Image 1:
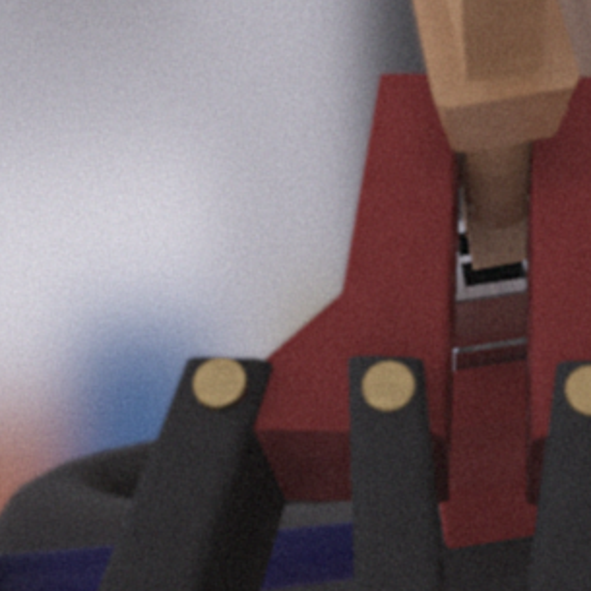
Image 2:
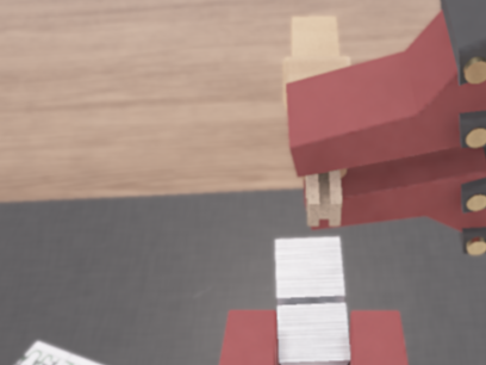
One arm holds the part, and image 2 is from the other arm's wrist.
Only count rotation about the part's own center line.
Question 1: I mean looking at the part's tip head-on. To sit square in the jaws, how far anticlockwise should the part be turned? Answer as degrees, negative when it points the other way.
12
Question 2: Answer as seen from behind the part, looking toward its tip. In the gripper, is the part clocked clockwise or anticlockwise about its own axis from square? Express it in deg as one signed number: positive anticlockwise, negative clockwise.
12
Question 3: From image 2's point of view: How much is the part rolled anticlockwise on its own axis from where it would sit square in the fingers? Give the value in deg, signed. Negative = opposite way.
-12
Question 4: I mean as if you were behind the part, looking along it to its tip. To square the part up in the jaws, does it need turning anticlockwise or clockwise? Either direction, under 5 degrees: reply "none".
Clockwise
